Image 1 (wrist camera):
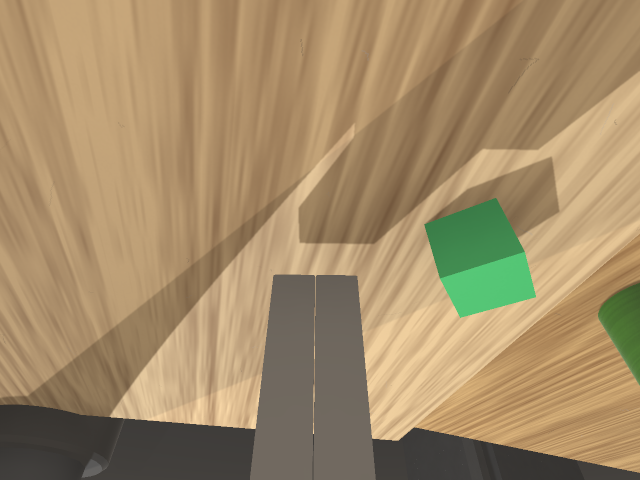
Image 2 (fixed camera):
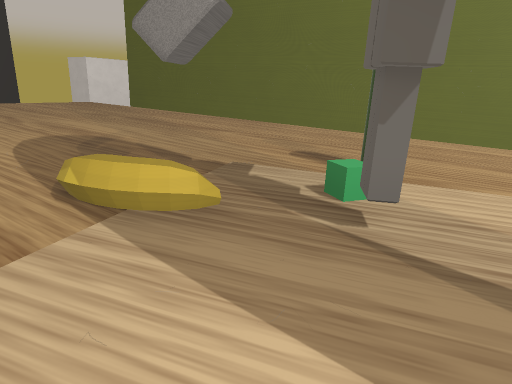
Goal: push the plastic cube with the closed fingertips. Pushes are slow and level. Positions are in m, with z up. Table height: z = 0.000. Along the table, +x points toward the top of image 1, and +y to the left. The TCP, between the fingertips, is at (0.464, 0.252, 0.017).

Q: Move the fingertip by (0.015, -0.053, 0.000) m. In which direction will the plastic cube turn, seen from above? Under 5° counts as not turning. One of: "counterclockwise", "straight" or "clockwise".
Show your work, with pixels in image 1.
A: The push goes from (315, 288) to (494, 255).
In image 1, it goes mostly right.
The center of mass is at (477, 259). Projected to the push's height, it's at (483, 272).
The push's line passes above the center of mass.
Pushing right, above the center of mass, turns it clockwise.
Answer: clockwise
